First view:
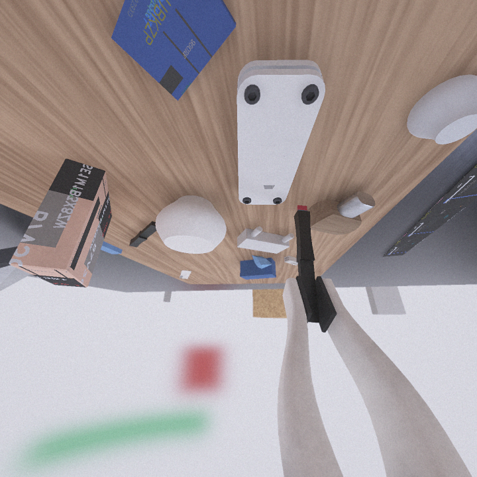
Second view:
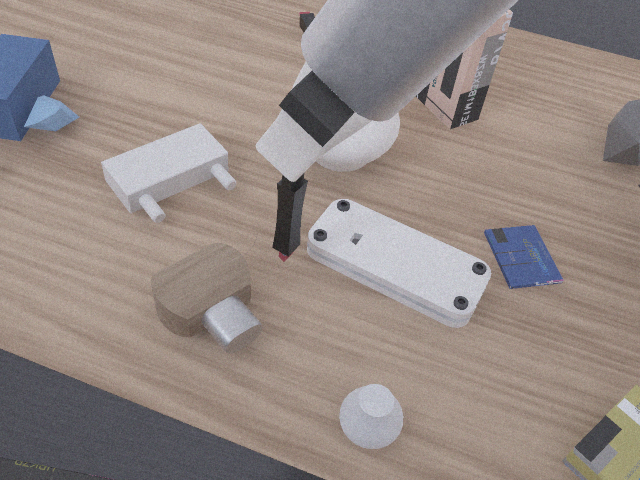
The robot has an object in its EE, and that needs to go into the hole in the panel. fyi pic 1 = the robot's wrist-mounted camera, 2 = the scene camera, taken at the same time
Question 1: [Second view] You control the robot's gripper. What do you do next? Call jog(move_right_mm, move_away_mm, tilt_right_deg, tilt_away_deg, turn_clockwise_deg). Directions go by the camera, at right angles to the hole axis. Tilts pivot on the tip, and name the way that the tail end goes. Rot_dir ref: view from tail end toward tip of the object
jog(27.9, 14.8, -2, -3, -4)
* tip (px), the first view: [301, 206]
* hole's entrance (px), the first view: [268, 187]
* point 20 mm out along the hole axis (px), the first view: [270, 215]
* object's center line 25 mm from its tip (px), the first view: [303, 239]
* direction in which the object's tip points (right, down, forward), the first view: [0.07, -0.91, 0.41]
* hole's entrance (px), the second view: [355, 238]
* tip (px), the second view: [285, 255]
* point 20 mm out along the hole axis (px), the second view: [361, 205]
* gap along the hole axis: 1.1 mm
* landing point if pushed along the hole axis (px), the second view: [285, 257]
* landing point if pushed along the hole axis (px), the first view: [301, 205]
